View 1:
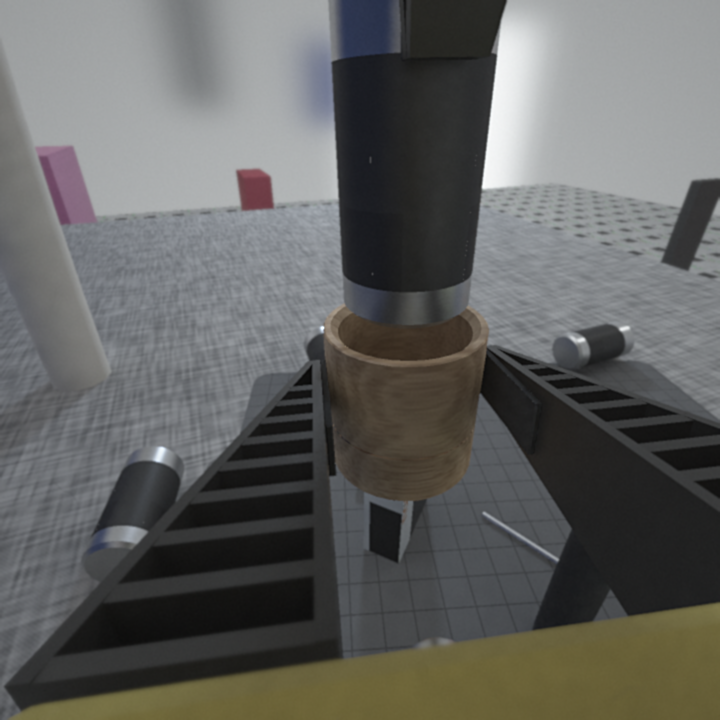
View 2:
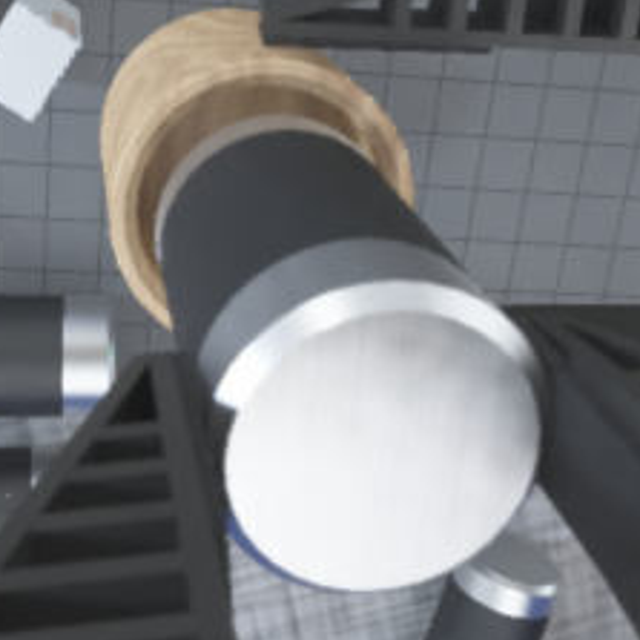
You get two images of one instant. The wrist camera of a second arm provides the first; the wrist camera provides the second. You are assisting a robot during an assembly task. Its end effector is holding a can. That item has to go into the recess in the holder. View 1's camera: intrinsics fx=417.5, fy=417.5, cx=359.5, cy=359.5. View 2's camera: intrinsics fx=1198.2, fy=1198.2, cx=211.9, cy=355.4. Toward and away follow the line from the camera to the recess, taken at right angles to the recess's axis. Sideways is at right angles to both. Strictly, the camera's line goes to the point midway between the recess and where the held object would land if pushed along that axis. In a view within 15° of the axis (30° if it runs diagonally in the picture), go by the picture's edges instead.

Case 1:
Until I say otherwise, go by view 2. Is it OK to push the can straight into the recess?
Yes. It's lined up and straight, so guide it straight in.
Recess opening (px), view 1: (404, 322)
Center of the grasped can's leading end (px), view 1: (405, 303)
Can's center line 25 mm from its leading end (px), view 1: (408, 210)
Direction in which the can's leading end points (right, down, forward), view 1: [0.03, 0.85, 0.52]
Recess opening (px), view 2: (264, 215)
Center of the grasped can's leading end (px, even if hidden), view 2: (270, 227)
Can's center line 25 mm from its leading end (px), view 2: (300, 288)
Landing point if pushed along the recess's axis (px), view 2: (264, 215)
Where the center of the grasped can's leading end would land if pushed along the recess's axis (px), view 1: (404, 322)
